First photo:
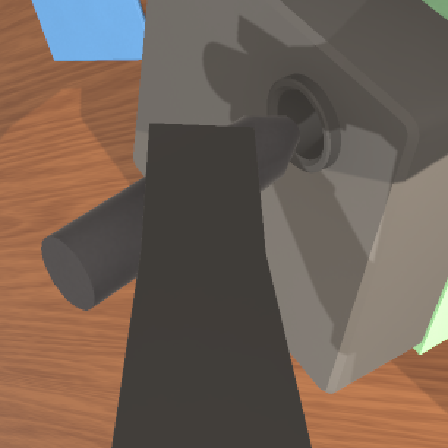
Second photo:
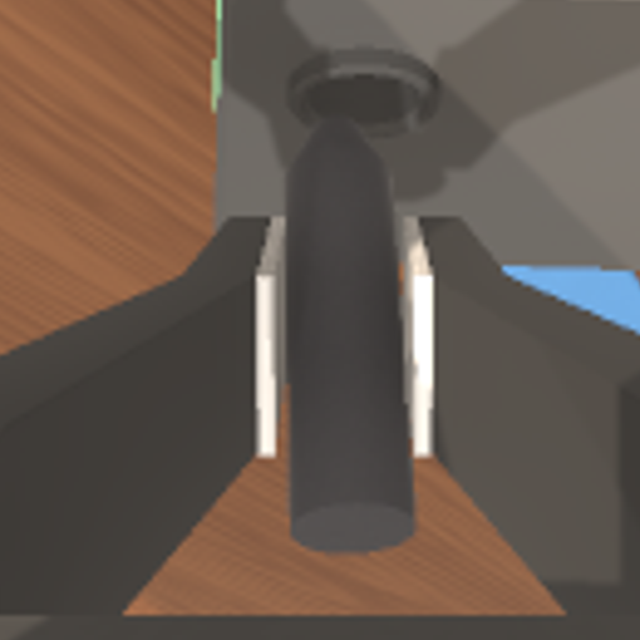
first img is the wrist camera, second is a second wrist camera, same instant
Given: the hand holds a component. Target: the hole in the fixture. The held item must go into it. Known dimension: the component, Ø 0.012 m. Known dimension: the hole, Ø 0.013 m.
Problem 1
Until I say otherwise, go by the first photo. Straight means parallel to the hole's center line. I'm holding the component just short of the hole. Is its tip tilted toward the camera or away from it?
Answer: Away from the camera.
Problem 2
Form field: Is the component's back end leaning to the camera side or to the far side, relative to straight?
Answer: The back end leans 6° to the camera side.
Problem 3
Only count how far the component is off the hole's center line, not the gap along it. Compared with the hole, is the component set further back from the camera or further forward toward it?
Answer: Further forward
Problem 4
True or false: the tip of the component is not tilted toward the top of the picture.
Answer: False
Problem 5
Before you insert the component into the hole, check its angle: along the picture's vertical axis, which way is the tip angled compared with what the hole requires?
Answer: Up
